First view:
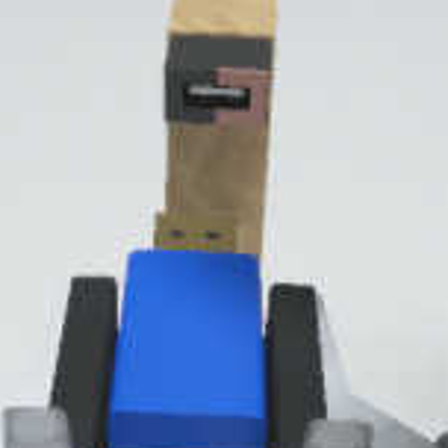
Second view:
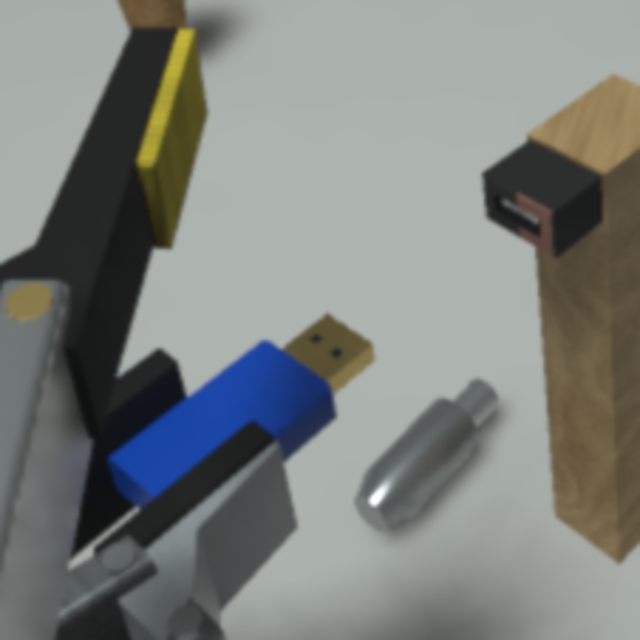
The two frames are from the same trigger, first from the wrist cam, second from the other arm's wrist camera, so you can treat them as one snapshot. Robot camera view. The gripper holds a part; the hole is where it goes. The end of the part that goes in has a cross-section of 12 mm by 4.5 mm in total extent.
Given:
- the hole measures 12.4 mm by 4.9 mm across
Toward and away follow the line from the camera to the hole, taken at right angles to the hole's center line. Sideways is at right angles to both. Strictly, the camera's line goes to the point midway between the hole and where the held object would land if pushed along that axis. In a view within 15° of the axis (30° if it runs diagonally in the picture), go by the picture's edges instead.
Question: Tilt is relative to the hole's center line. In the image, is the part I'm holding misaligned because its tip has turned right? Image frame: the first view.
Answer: No

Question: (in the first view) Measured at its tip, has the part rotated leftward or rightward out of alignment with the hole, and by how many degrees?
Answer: Leftward, 3°
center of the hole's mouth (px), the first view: (216, 97)
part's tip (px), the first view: (195, 225)
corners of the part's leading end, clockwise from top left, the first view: (155, 211), (236, 215), (234, 239), (155, 236)
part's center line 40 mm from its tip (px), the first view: (187, 412)
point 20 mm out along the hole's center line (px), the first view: (209, 151)
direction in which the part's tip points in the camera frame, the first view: [0.03, -0.67, 0.75]
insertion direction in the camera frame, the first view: [0.08, -0.66, 0.75]
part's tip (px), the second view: (351, 336)
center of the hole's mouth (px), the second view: (517, 216)
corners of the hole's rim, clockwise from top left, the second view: (493, 193), (539, 219), (541, 239), (495, 212)
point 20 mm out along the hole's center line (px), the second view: (444, 270)
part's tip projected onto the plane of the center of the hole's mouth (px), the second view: (514, 214)
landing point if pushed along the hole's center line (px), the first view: (212, 97)
